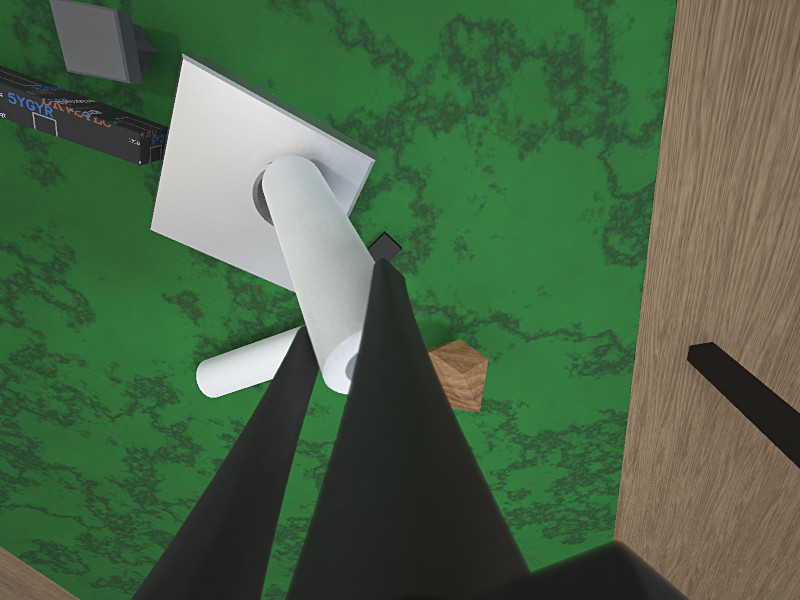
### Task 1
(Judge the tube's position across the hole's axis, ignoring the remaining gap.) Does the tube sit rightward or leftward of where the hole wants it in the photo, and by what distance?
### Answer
Rightward, 8.8 mm
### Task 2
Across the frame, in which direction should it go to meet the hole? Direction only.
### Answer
left
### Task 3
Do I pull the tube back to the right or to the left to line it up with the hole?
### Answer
left
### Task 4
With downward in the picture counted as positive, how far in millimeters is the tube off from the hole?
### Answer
-10.2 mm
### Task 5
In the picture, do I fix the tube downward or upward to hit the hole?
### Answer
Fix it downward in the picture.
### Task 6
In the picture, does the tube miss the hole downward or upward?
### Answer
It misses upward in the picture.
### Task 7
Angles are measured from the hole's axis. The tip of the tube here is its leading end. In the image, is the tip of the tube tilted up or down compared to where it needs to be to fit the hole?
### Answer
up
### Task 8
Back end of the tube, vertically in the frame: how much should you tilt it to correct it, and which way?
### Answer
12.7°, up
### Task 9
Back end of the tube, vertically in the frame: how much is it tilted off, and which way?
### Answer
12.7°, down
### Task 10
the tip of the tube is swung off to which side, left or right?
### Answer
left
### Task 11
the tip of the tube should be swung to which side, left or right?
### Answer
right
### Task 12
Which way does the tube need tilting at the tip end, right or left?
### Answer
Right
